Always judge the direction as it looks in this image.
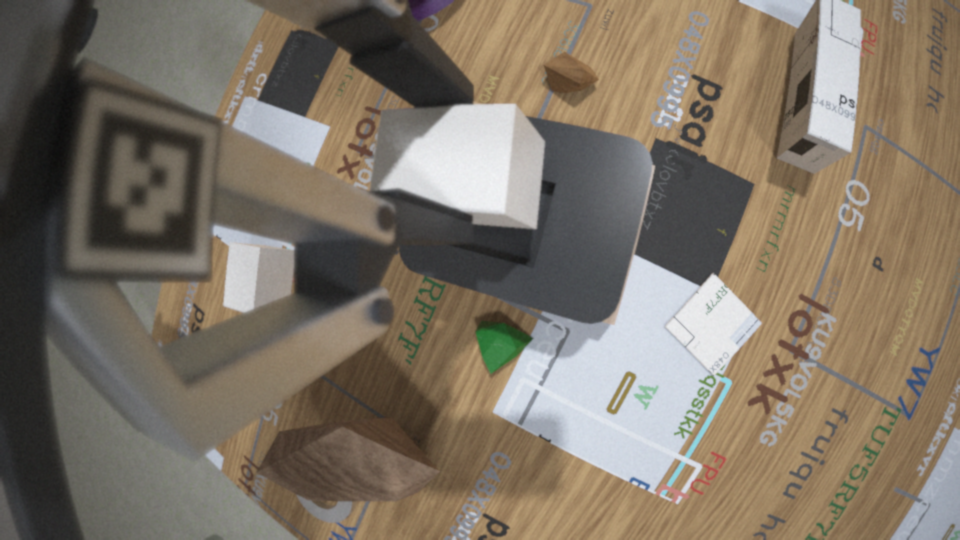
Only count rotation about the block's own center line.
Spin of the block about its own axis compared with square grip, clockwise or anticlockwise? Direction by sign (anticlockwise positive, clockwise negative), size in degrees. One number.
-7
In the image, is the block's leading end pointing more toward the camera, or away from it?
away
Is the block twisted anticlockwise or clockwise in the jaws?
clockwise
